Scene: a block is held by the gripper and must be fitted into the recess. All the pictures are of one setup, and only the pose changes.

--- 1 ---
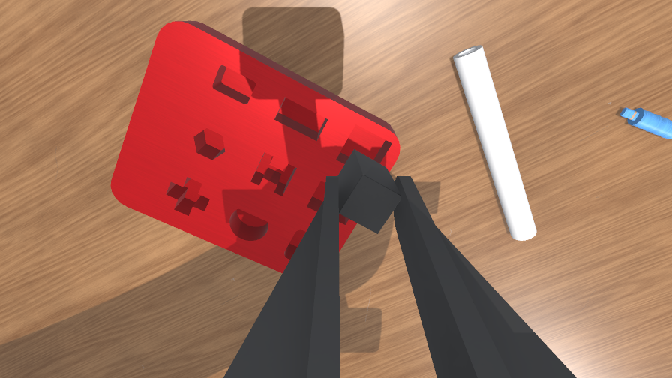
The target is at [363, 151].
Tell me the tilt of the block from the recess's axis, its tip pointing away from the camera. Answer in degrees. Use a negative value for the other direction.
4

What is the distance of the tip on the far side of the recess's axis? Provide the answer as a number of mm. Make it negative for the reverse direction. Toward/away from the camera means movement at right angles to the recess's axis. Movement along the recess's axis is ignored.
1.9
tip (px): [360, 174]
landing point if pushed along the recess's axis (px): [357, 156]
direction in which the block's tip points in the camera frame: [-0.04, -0.33, 0.94]

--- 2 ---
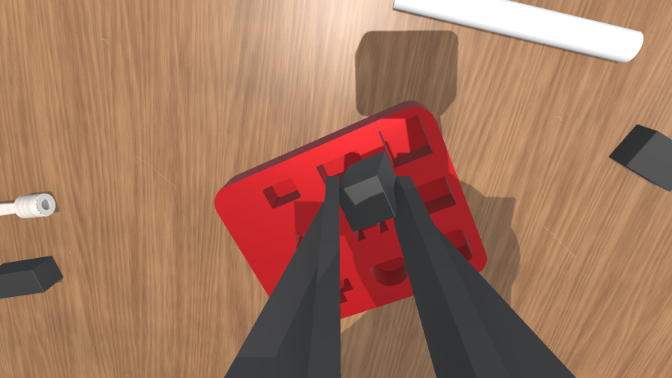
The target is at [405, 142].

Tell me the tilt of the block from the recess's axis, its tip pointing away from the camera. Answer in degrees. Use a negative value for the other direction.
4

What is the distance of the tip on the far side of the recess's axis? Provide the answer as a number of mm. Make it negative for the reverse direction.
5.8
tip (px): [374, 174]
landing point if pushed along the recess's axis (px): [374, 159]
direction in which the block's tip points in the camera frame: [0.19, -0.32, 0.93]
